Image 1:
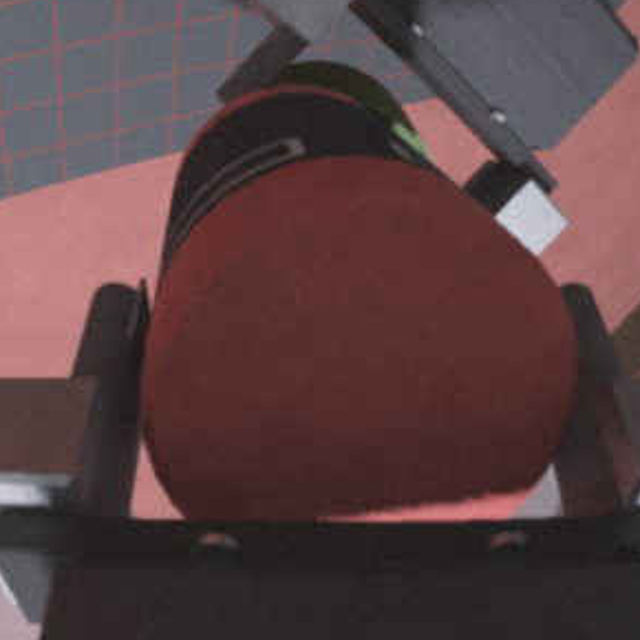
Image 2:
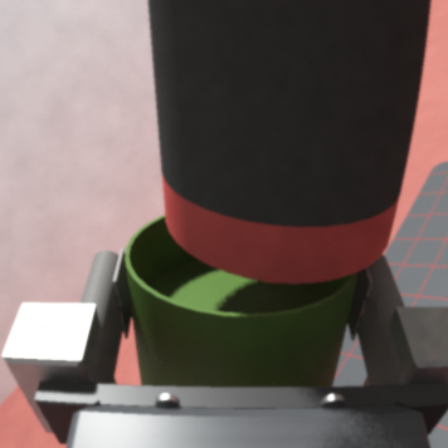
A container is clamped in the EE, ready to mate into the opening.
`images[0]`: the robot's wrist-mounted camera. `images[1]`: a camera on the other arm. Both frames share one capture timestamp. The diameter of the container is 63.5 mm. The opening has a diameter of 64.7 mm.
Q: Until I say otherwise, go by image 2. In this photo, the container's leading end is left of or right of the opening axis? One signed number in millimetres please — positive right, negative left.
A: 10
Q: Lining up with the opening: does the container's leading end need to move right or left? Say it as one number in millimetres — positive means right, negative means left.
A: -10
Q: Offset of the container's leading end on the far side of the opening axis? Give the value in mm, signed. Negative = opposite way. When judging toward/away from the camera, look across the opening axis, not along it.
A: 3
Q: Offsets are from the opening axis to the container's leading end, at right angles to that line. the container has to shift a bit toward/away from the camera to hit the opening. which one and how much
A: toward, 3 mm
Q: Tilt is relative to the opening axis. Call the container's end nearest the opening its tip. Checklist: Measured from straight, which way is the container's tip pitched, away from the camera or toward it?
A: The tip is pitched 7° away from the camera.
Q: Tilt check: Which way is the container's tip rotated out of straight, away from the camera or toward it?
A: The tip is rotated 7° away from the camera.
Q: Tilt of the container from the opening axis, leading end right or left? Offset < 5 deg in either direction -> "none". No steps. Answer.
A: none
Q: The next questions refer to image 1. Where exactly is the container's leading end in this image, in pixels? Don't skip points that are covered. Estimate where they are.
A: (292, 202)
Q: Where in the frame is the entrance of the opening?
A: (323, 210)
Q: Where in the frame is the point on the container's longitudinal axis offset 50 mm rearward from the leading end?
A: (316, 266)
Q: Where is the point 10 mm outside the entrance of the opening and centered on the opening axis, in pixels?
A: (325, 224)
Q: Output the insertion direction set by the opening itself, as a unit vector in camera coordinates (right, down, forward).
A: [0.04, -0.54, 0.84]
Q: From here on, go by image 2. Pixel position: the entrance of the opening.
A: (242, 246)
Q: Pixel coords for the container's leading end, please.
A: (278, 217)
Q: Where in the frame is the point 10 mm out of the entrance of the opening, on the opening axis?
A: (243, 214)
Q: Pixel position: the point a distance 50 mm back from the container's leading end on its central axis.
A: (288, 38)
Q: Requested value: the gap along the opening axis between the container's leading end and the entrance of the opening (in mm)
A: 9 mm
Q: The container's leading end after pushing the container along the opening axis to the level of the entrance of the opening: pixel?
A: (276, 244)
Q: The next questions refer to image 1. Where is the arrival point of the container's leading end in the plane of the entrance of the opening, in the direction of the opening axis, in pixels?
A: (292, 191)
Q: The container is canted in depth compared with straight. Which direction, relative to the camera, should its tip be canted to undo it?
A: Toward the camera
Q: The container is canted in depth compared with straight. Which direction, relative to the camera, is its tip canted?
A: Away from the camera
